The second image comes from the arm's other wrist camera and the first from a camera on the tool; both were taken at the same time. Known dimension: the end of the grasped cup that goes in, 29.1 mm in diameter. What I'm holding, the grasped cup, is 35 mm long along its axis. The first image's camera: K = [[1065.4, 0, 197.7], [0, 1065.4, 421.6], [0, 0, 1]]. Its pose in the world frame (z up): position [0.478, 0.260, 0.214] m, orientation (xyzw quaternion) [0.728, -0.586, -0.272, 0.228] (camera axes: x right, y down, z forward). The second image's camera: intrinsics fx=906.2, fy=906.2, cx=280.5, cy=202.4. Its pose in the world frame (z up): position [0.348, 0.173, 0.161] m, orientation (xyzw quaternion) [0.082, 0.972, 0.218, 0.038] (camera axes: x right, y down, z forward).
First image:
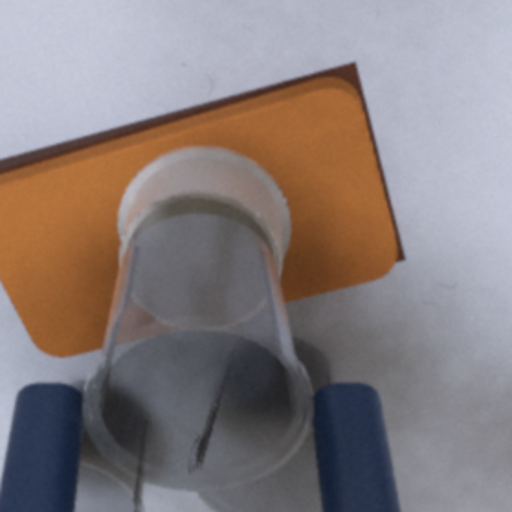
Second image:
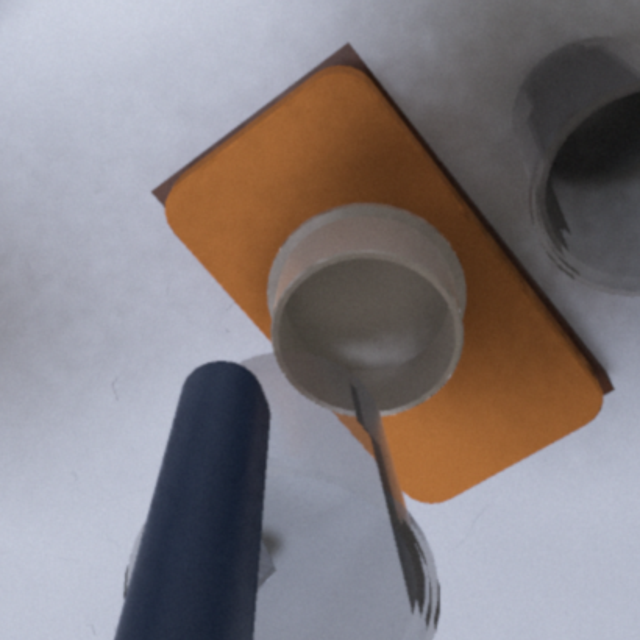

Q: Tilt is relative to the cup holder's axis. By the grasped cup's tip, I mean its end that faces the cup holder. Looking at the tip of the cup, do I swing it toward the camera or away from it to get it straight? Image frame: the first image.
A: Away
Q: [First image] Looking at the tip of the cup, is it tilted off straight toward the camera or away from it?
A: Toward
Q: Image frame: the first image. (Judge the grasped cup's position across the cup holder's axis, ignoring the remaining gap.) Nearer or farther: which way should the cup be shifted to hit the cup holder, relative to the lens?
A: Farther
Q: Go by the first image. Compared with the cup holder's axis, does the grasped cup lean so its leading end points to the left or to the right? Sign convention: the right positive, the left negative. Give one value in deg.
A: -4
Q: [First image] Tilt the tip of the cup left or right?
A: Right
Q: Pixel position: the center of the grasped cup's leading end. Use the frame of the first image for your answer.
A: (198,281)
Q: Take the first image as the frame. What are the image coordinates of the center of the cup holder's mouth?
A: (199,265)
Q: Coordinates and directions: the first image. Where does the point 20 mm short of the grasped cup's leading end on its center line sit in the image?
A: (198,352)
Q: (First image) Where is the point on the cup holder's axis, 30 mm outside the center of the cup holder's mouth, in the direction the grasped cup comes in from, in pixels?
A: (190,350)
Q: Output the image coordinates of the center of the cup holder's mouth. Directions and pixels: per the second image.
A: (366,338)
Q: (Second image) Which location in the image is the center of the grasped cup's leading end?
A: (288,437)
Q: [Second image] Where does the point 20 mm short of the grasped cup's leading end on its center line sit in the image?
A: (284,520)
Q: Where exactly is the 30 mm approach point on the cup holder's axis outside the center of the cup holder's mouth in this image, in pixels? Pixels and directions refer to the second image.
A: (367,444)
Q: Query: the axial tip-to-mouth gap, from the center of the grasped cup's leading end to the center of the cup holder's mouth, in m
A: 0.025
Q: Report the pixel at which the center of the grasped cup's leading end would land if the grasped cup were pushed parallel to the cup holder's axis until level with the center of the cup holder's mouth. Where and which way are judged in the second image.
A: (298,349)
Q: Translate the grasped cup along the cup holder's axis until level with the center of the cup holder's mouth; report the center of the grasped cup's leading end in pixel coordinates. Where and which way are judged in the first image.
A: (205,213)
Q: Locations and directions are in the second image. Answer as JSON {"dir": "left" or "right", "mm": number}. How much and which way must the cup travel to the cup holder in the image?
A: {"dir": "right", "mm": 12}
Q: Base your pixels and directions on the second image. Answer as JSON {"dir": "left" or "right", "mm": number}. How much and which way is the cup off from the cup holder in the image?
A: {"dir": "left", "mm": 12}
